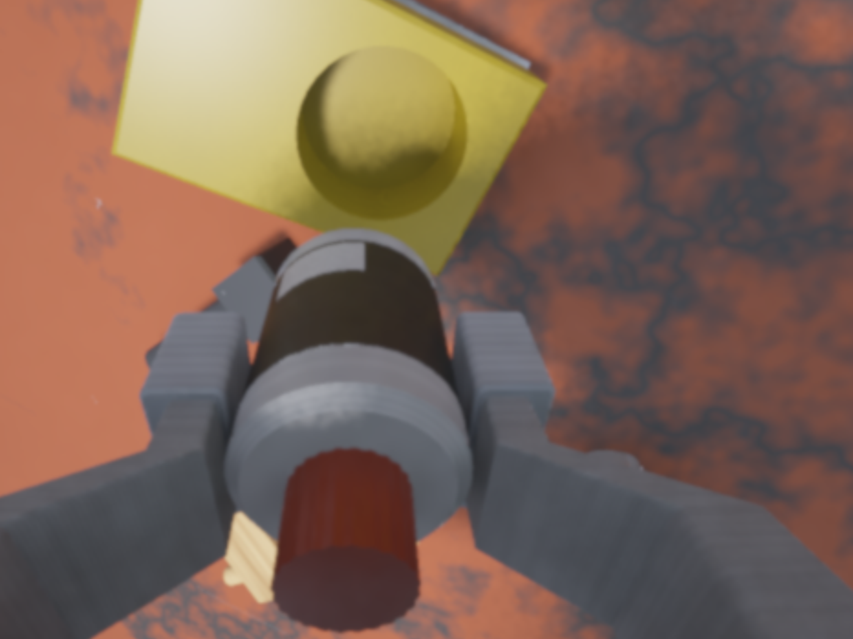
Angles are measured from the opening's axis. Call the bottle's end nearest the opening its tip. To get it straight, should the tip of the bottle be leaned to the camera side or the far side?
Lean it 3° to the camera side.

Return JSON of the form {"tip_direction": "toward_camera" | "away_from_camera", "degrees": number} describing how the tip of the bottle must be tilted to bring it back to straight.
{"tip_direction": "toward_camera", "degrees": 3}

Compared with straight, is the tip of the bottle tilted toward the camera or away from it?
The tip is tilted 3° away from the camera.

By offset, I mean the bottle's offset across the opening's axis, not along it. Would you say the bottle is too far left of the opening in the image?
Yes

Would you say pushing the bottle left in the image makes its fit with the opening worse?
Yes

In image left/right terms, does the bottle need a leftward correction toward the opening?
No

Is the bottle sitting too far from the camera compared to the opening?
Yes

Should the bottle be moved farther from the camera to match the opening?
No
